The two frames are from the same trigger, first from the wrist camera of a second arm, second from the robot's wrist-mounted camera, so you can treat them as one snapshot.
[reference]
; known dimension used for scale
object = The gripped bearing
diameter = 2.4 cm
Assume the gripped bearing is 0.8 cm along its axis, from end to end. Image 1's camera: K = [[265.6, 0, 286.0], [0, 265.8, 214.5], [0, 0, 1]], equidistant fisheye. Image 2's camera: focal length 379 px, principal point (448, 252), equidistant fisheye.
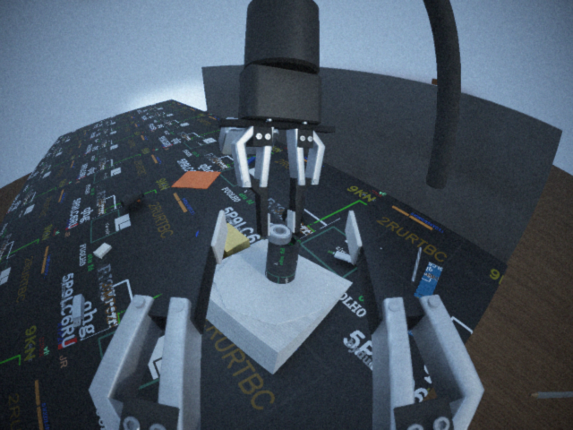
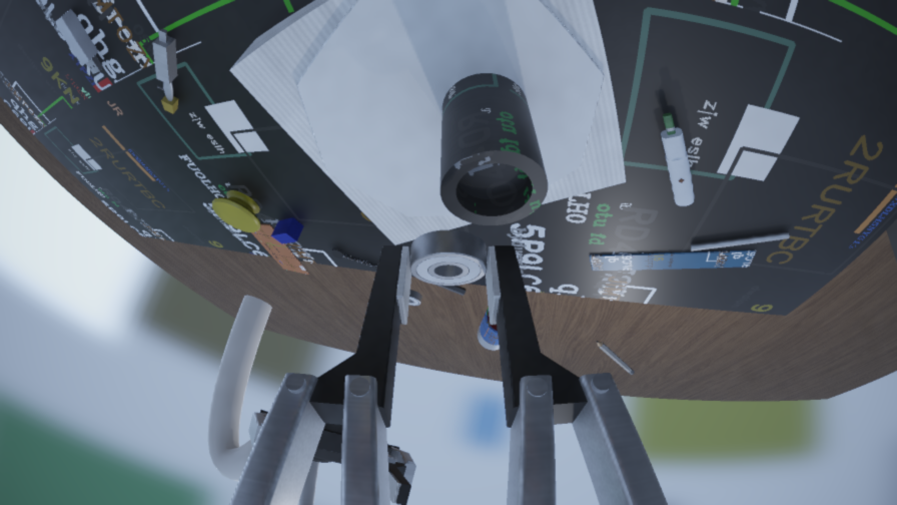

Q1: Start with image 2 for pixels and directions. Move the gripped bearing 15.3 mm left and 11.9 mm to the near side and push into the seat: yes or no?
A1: No. That move goes the wrong way. Swing the gripped bearing's rear end 7° to the near side, pivoting on its leading end. Shift the gripped bearing 15.3 mm right and 11.9 mm to the near side. Then slide it straight in.
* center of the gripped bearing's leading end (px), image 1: (278, 237)
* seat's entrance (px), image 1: (284, 240)
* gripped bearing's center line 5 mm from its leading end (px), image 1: (279, 232)
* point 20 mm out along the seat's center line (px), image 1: (286, 223)
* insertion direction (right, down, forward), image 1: [-0.12, 0.90, 0.41]
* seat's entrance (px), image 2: (494, 191)
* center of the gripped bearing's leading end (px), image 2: (448, 248)
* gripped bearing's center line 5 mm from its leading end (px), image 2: (448, 263)
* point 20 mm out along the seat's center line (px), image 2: (499, 243)
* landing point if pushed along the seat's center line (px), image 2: (448, 217)
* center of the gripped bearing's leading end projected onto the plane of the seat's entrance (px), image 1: (277, 248)
